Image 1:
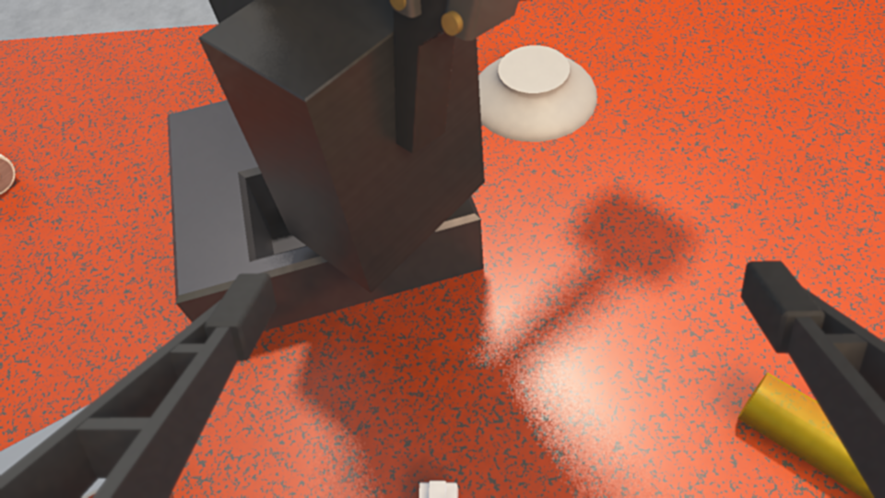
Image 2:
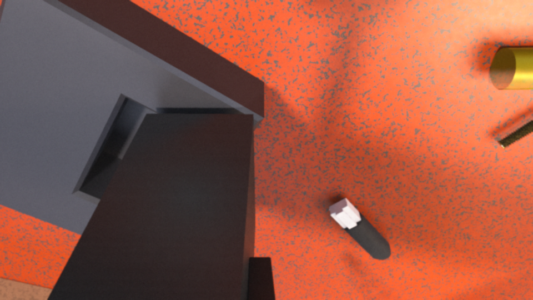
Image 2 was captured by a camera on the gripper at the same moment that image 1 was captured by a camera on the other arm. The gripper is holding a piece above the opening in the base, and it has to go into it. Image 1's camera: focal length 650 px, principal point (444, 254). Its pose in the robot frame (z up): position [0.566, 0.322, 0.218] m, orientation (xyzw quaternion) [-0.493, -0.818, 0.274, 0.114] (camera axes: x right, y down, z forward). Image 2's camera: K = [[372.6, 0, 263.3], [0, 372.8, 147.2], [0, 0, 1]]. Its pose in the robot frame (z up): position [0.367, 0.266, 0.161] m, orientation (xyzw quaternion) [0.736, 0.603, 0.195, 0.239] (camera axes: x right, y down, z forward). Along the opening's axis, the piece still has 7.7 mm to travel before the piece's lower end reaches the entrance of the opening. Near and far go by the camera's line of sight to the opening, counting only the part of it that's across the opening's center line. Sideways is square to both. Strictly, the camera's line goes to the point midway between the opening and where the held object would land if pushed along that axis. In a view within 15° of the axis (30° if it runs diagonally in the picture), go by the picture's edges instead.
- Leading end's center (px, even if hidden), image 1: (388, 208)
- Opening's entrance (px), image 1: (325, 192)
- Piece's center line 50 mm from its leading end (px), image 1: (361, 97)
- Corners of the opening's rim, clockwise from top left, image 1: (243, 174), (389, 136), (414, 212), (254, 256)
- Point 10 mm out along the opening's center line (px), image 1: (319, 175)
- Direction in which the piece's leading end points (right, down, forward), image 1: [0.09, 0.57, 0.81]
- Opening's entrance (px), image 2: (143, 171)
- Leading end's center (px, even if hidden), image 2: (207, 173)
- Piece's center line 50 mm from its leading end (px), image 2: (184, 277)
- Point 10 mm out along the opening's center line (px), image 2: (137, 186)
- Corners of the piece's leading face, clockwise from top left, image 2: (148, 113), (252, 114), (254, 222), (170, 221)
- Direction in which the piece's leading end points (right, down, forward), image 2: [0.01, -0.58, 0.81]
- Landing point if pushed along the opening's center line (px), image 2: (209, 162)
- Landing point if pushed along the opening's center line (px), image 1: (391, 221)
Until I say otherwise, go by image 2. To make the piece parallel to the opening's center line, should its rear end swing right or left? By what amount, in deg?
Right, 1°
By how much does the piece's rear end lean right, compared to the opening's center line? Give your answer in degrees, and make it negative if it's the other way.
-1
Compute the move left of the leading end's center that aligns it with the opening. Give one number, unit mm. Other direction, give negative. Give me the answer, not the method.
25.7
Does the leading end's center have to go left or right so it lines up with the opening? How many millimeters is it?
Left, 25.7 mm
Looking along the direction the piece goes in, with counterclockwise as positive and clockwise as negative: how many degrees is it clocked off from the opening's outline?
34°
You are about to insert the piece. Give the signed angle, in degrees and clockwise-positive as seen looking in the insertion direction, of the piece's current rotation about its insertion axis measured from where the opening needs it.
-34°
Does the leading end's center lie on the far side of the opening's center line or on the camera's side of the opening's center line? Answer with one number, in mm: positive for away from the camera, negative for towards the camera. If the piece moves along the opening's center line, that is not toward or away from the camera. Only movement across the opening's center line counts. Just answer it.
-15.1
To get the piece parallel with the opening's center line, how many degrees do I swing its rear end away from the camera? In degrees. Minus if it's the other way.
0
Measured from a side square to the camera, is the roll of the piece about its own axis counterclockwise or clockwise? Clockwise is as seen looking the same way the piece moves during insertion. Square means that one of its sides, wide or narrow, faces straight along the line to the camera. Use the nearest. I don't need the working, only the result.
Counterclockwise
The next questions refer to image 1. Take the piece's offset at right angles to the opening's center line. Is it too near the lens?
Yes
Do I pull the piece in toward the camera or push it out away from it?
Push it out away from the camera, 22.3 mm.
